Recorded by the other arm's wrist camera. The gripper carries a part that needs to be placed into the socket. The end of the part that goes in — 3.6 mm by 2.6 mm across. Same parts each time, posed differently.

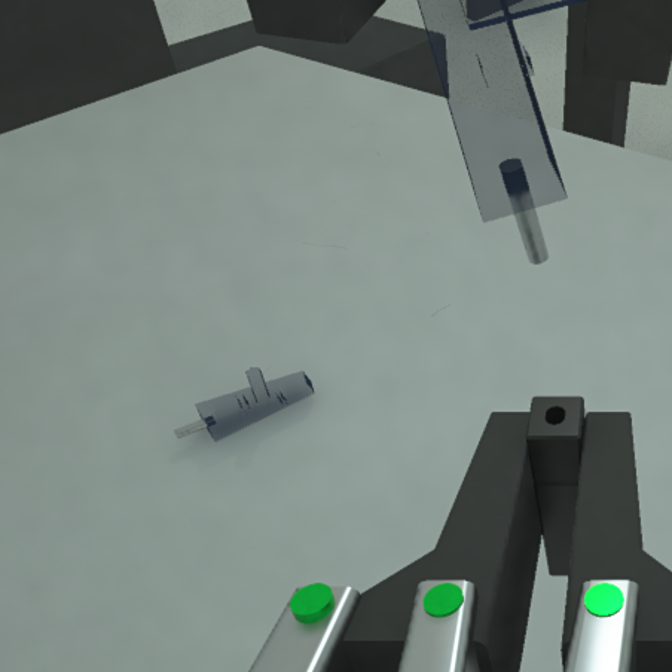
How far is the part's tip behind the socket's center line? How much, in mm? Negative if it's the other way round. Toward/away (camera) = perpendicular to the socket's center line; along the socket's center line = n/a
-1.3
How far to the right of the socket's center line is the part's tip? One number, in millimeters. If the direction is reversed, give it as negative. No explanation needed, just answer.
0.3
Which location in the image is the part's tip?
[538, 256]

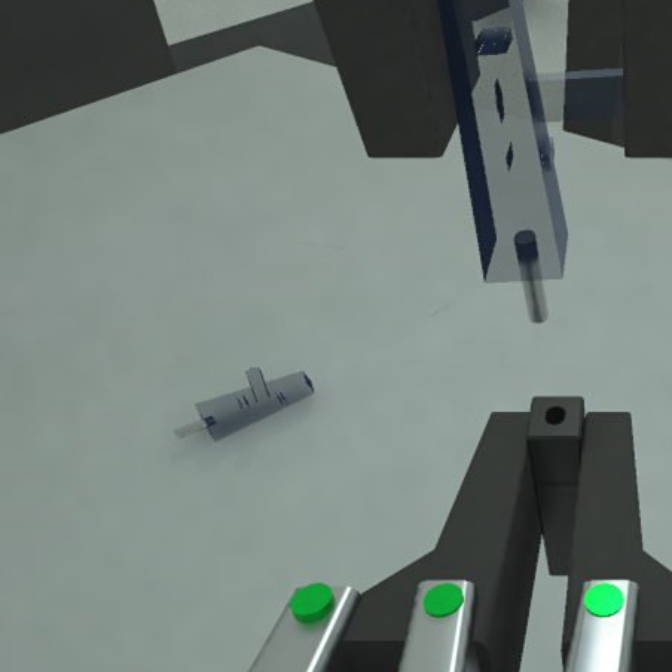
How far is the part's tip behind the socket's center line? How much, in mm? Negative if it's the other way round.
0.8
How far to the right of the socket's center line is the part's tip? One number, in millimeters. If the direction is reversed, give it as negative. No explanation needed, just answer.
-0.6
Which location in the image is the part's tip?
[539, 316]

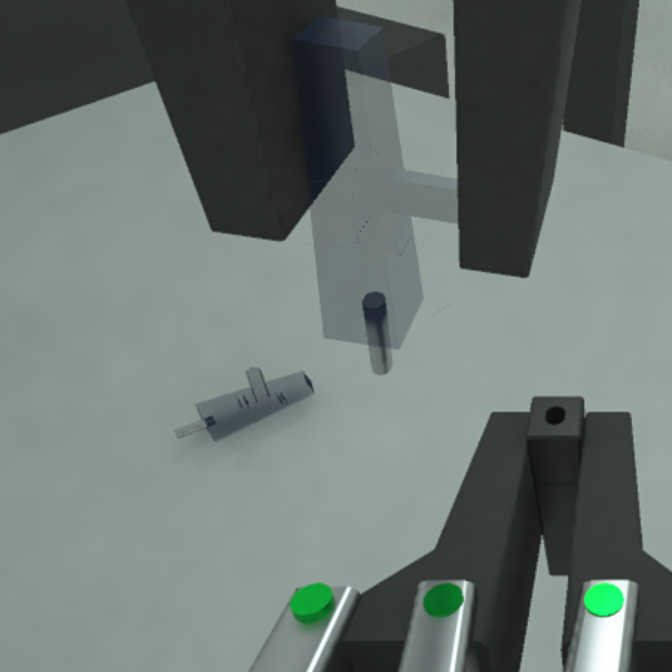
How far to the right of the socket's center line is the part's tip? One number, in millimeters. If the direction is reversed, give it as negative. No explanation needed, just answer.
-22.9
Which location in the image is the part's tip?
[382, 367]

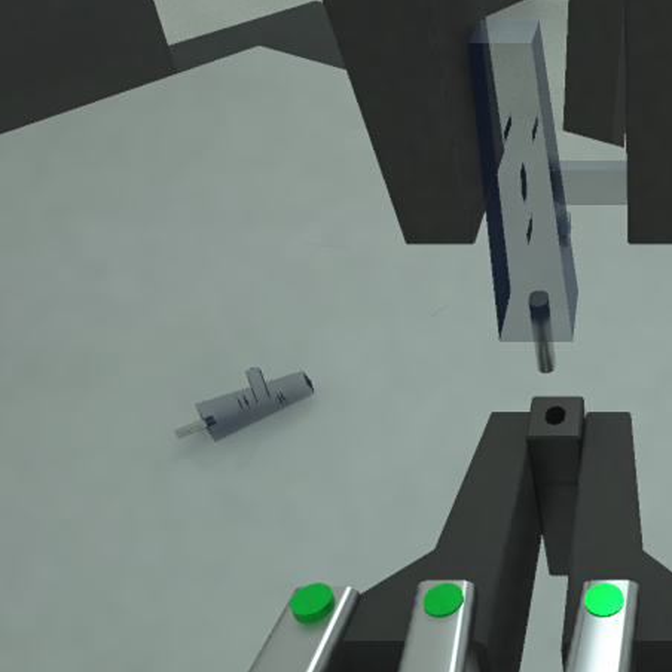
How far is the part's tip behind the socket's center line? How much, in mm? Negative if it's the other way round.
1.1
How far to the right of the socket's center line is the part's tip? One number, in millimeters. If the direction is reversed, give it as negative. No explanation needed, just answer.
-0.3
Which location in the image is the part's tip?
[546, 365]

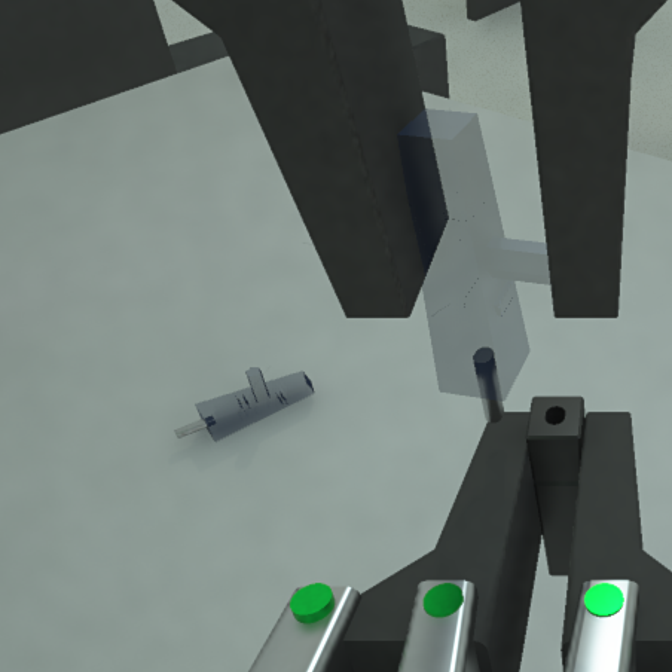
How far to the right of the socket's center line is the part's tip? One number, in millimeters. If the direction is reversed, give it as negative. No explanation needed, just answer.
-9.1
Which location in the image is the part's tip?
[494, 415]

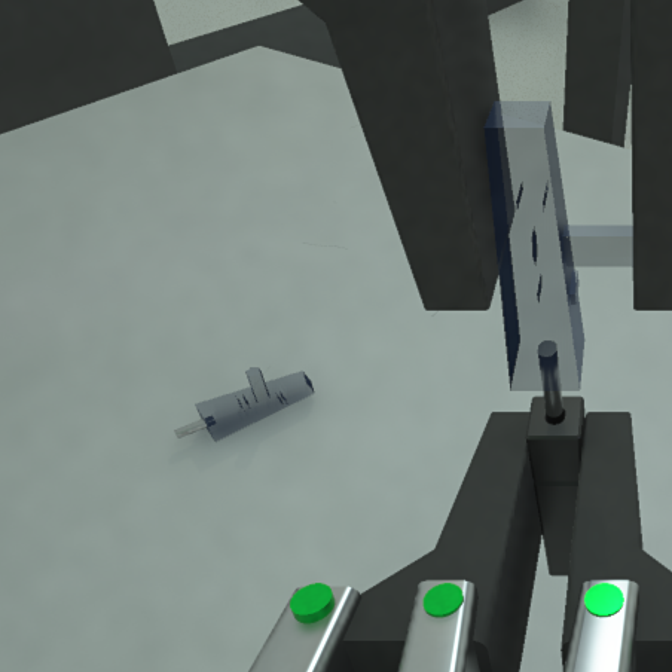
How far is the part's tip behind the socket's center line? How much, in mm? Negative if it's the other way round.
0.0
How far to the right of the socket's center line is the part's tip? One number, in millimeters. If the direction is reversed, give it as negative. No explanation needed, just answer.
0.0
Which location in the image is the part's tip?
[554, 409]

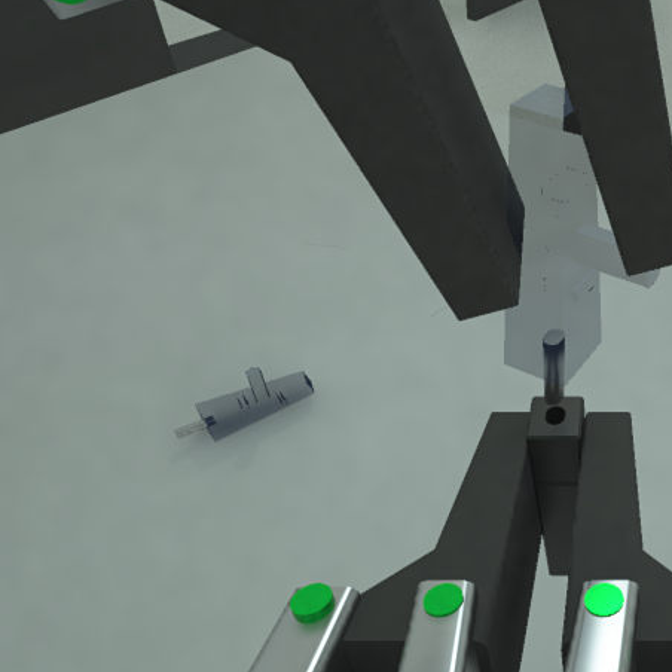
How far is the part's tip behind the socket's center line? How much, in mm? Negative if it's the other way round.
1.2
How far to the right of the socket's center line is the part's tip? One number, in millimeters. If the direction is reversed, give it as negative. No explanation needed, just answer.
0.2
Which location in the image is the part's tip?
[554, 397]

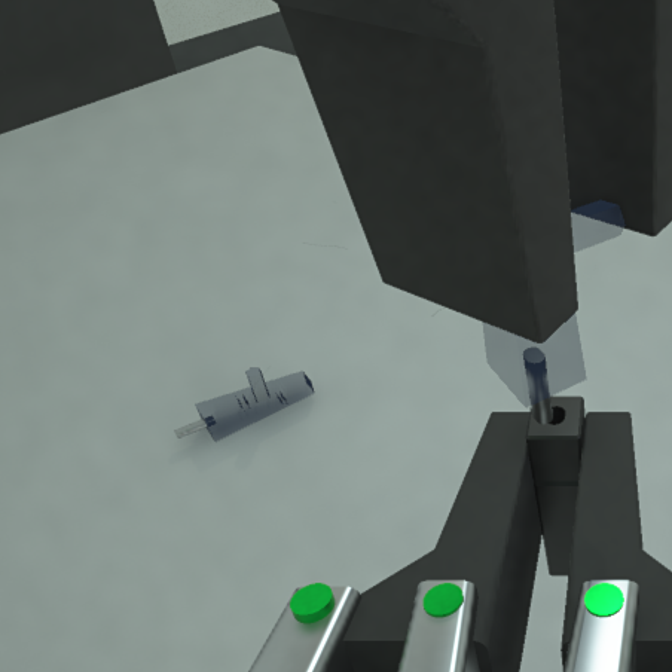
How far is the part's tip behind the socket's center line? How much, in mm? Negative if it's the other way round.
-2.1
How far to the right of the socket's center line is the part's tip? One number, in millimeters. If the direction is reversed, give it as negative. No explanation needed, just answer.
-1.9
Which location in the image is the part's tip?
[542, 416]
